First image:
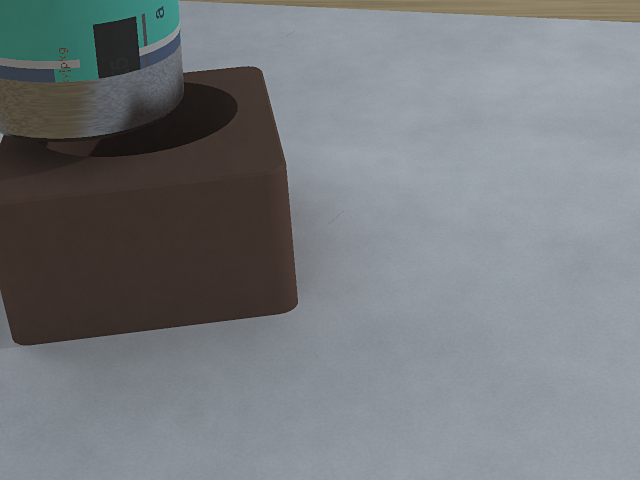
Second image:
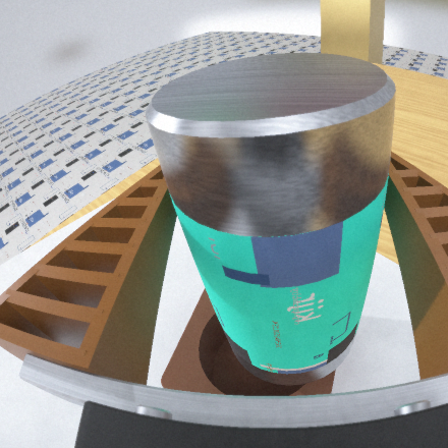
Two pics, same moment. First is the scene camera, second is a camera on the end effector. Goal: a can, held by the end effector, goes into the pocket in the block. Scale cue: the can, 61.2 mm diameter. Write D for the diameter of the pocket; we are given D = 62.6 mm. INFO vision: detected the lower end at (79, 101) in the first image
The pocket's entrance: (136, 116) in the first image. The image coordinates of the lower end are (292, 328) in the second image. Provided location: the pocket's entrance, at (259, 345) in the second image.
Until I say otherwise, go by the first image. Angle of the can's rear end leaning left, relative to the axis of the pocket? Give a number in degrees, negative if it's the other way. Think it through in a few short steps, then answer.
Lower end at (79, 101)
20 mm back along its center line: (71, 36)
If it were straight, that would be at (67, 35)
The difference has a component of 4.2 px right
At about 3.6 px/mm, that's 4.2 / 3.6 = 1.2 mm
Its rear end leans asin(1.2 / 20) = 3° that way, so its lower end points left
Answer: -3

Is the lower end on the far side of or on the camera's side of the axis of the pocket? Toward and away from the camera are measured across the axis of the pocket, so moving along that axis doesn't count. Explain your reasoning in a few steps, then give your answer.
The first image: lower end at (79, 101), pocket at (136, 116)
The second image: lower end at (292, 328), pocket at (259, 345)
Let g be the gap along the axis, d the offset away from the first image's camera, and s the offset to the right in the first image
s ≈ -15.8 mm
In the first image it looks 6.3 mm out along the axis: 0.94 g + 0.34 d + 0.01 s = 6.3
In the second image it looks 5.0 mm out along the axis: 0.38 g - 0.87 d + 0.3 s = 5.0
Solving: g = 9.4 mm, d = -7.1 mm
Answer: camera's side

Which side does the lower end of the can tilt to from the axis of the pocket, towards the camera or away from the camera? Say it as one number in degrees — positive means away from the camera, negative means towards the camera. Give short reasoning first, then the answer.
If it were straight, the can would be seen about 71° from end-on
It's seen about 68° from end-on
Its rear end leans 71 - 68 = 3° towards the camera, so its lower end points away from the camera
Answer: 3
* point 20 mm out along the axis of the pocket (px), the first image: (126, 53)
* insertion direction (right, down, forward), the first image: [0.06, 0.88, 0.46]
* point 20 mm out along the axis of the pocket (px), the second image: (256, 329)
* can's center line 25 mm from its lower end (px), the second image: (290, 302)
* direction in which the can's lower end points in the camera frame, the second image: [0.13, 0.84, 0.53]
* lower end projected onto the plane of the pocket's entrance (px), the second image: (292, 336)
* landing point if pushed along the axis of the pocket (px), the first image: (85, 131)

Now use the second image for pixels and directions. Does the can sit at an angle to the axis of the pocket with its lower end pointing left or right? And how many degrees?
3 degrees right

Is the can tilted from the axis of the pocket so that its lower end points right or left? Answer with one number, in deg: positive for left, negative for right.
-3
